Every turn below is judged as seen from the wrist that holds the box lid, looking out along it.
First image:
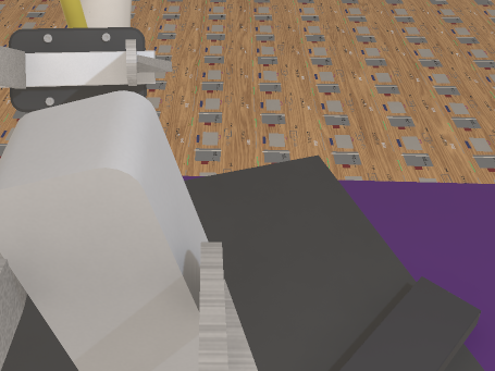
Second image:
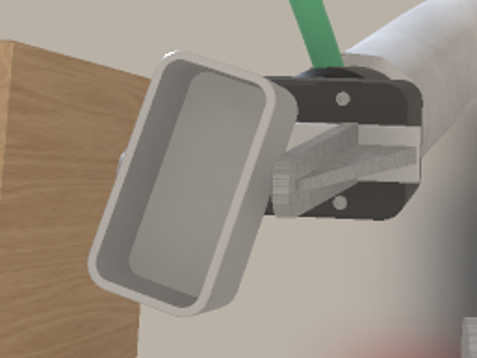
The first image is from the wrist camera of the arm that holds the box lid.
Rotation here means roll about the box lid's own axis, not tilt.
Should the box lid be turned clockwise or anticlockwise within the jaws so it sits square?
clockwise
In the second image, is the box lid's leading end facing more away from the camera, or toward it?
toward
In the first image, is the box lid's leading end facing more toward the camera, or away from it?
away
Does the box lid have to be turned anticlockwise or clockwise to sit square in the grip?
clockwise
